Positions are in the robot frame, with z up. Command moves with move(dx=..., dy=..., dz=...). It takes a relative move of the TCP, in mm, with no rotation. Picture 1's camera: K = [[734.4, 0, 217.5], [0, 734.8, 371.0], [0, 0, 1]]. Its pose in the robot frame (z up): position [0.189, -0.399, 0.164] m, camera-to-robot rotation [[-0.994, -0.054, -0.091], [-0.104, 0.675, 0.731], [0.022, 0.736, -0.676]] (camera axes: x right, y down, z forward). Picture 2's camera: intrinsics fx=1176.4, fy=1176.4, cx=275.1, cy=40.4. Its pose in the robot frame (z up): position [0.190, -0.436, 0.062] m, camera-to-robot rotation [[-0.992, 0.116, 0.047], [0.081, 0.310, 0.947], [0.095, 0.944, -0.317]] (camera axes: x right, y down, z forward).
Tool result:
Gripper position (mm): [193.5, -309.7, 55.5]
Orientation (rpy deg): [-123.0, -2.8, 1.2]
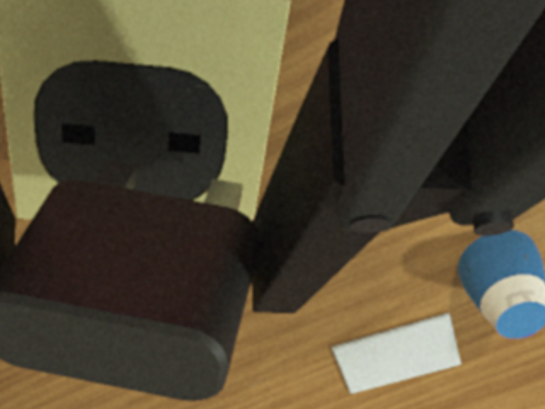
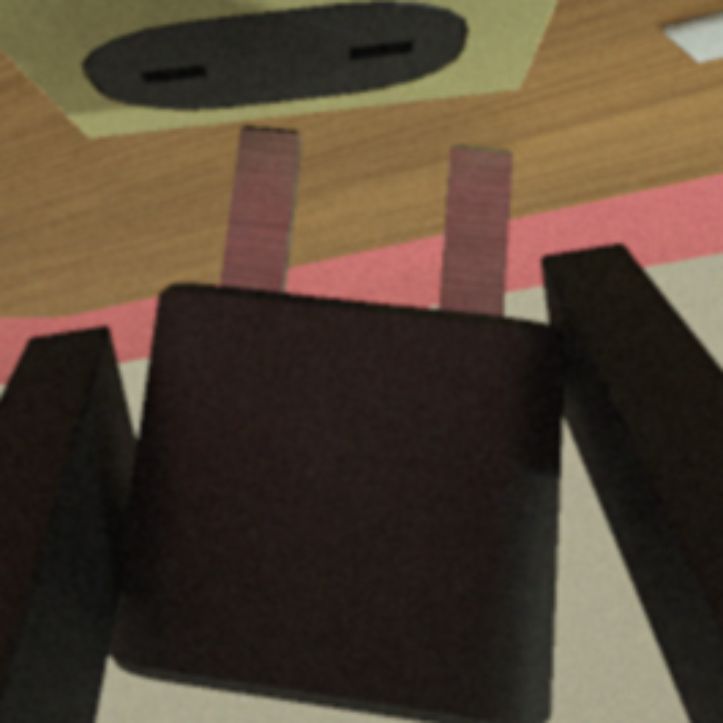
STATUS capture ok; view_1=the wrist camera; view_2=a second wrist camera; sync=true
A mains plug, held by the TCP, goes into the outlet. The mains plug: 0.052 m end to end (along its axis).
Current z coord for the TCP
55.5 mm
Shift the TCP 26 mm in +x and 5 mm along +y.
move(dx=26.0, dy=5.0, dz=0.0)
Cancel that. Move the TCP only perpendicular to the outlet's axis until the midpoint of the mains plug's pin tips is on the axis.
move(dx=9.3, dy=-3.1, dz=0.0)
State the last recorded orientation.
[-123.0, -2.8, 1.2]
